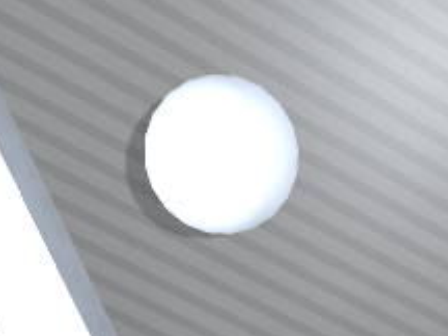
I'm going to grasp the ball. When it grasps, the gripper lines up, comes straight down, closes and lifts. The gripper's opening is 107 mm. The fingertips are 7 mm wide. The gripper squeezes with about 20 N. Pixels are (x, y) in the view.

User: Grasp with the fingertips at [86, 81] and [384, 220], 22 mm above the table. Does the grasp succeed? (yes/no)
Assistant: yes
